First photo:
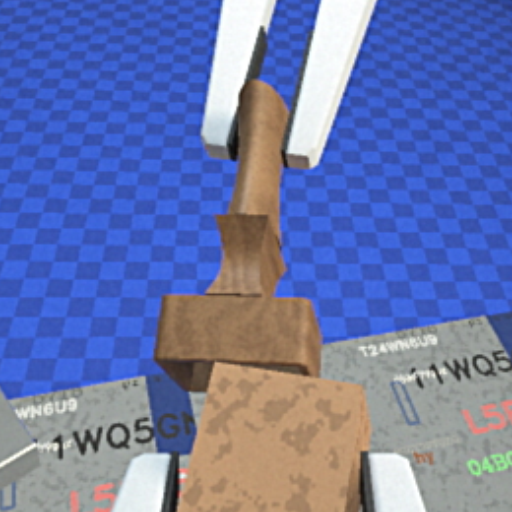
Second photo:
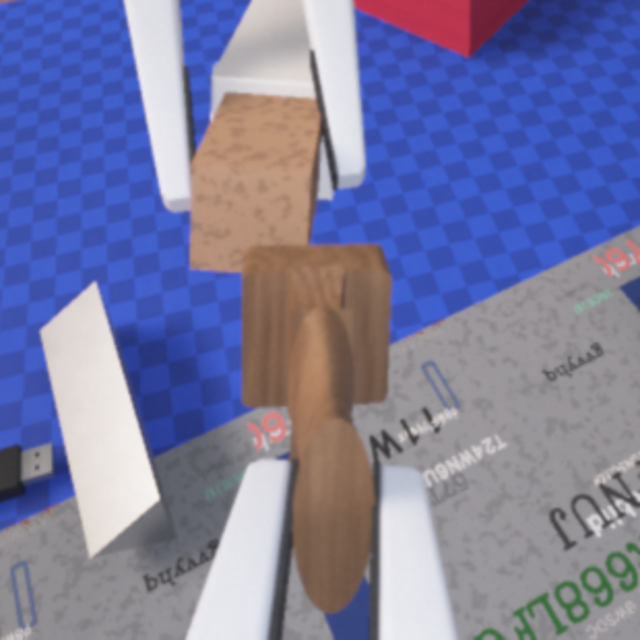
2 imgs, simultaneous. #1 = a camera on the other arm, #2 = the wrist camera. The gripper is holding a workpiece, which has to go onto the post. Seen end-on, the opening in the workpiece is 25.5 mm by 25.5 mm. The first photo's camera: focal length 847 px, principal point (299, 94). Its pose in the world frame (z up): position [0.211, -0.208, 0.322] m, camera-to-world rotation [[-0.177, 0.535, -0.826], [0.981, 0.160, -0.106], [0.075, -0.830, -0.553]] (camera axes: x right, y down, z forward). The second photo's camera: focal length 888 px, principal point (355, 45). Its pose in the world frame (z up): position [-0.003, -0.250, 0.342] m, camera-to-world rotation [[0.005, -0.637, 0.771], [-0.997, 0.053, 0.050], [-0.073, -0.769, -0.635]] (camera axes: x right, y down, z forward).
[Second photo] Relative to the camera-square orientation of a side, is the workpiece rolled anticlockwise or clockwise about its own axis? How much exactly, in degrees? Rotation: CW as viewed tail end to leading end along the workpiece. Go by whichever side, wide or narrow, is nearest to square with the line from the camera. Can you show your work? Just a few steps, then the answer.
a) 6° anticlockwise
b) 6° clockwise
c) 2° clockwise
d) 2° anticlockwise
Across its leading end, its midline runs from (242, 310) to (382, 306)
Square to the camera, that would run from (243, 316) to (382, 300)
So it's rolled about 6° clockwise
Answer: b
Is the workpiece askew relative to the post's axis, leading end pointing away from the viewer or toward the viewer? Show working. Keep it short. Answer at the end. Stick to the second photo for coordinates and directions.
Leading end at (313, 308)
50 mm back along its center line: (329, 474)
If it were straight, that would be at (288, 497)
The difference has a component of 27.8 px toward the viewer
At about 5.11 px/mm, that's 27.8 / 5.11 = 5.4 mm
Its tail end leans asin(5.4 / 50) = 6° that way, so its leading end points away from the viewer
Answer: away
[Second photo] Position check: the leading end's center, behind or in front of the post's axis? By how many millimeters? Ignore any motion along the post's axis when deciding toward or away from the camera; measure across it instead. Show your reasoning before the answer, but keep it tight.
The second photo: leading end at (313, 308), post at (249, 222)
The first photo: leading end at (240, 379), post at (297, 396)
Let g be the gap along the axis, d the offset away from the second photo's camera, and s the offset to the right in the second photo
s ≈ 16.7 mm
In the second photo it looks 13.6 mm out along the axis: 0.51 g + 0.86 d - 0.07 s = 13.6
In the first photo it looks 0.9 mm out along the axis: 0.96 g - 0.25 d - 0.08 s = 0.9
Solving: g = 5.9 mm, d = 13.7 mm
Answer: behind, 13.7 mm
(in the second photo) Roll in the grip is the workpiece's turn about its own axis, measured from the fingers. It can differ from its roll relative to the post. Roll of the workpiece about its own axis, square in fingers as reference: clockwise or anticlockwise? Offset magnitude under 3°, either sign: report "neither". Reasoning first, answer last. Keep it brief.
Across its leading end, its midline runs from (242, 310) to (382, 306)
Square in the fingers, that would run from (242, 309) to (382, 307)
So it's rolled about 0°
Answer: neither
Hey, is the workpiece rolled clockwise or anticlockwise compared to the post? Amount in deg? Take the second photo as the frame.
anticlockwise, 2°
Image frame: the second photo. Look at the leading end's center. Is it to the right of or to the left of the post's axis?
right
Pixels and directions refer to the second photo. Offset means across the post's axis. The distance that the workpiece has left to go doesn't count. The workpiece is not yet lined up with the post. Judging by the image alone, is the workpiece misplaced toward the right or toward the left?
Toward the right
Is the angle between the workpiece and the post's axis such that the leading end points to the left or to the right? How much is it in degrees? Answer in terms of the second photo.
left, 6°
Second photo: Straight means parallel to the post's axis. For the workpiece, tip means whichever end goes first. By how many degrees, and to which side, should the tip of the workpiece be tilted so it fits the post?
6° to the right
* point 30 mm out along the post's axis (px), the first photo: (326, 242)
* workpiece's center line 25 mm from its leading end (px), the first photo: (251, 258)
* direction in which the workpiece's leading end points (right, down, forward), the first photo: [-0.06, 0.86, -0.51]
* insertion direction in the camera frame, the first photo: [-0.19, 0.80, -0.57]
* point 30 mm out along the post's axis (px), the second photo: (225, 306)
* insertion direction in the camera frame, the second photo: [0.03, -0.31, 0.95]
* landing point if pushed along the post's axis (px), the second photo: (315, 292)
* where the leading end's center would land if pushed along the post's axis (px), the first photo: (233, 409)
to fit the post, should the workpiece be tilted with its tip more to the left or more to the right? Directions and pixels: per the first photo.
left
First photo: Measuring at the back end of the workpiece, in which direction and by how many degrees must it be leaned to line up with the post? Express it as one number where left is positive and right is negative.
-8°
